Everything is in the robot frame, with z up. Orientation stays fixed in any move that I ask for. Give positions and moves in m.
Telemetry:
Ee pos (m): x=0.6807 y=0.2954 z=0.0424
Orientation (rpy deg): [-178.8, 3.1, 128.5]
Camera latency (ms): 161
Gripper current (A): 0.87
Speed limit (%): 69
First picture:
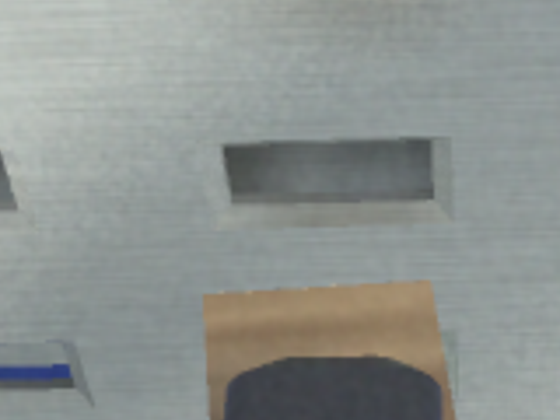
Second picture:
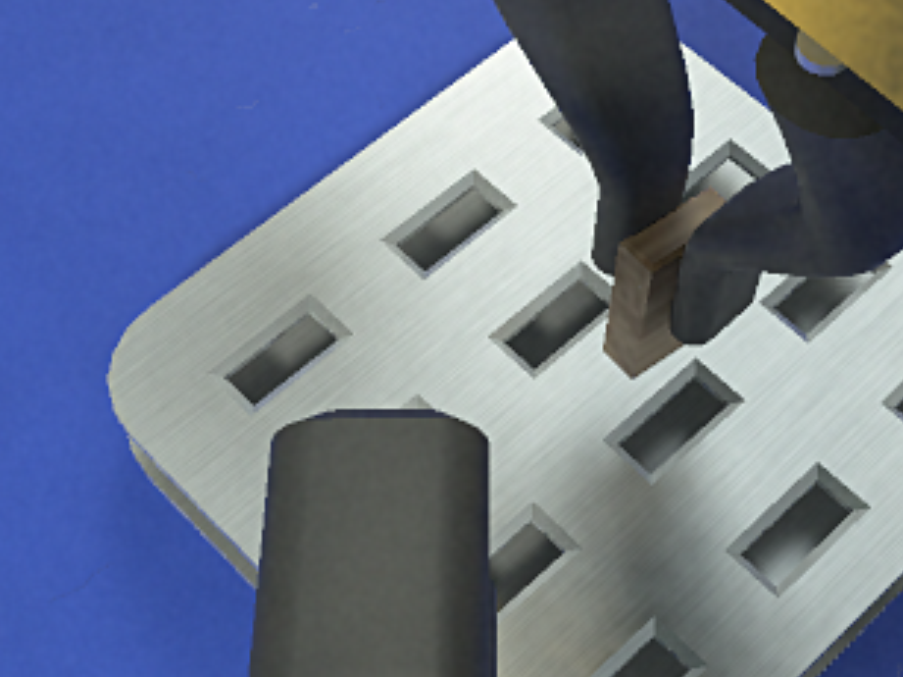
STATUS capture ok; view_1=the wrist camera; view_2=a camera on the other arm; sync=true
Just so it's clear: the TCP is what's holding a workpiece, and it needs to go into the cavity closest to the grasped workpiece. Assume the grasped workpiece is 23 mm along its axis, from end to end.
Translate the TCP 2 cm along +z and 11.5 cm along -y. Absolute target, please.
x=0.6807 y=0.1804 z=0.0624
